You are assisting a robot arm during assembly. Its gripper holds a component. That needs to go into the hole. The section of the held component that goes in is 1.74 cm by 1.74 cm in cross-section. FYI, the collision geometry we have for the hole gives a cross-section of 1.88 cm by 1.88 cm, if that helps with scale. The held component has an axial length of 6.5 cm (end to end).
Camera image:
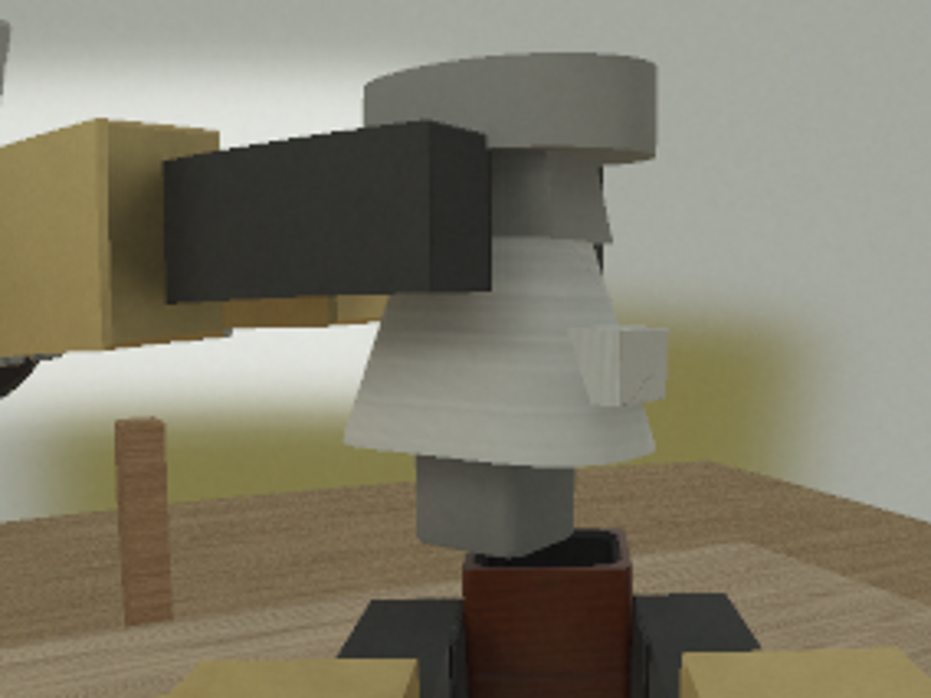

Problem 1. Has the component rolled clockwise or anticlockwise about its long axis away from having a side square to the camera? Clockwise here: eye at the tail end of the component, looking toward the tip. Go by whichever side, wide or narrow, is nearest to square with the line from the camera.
clockwise
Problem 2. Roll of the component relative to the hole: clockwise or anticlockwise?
clockwise
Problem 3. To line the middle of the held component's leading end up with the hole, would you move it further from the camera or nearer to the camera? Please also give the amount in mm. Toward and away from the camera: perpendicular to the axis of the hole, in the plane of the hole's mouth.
further, 3 mm
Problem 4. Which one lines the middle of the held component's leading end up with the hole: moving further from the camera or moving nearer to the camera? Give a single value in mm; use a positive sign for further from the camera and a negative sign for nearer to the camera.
3
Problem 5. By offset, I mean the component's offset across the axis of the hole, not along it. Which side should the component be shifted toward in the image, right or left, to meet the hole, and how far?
Right, 7 mm
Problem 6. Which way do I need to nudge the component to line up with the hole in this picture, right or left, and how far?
Right, 7 mm
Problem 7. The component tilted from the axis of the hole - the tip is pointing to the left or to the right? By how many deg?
left, 2°
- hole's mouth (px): [548, 547]
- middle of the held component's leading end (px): [495, 538]
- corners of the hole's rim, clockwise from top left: [488, 532], [610, 530], [616, 563], [477, 565]
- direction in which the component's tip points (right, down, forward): [-0.01, 0.95, 0.31]
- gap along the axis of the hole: 2 mm
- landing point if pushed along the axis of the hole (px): [496, 553]
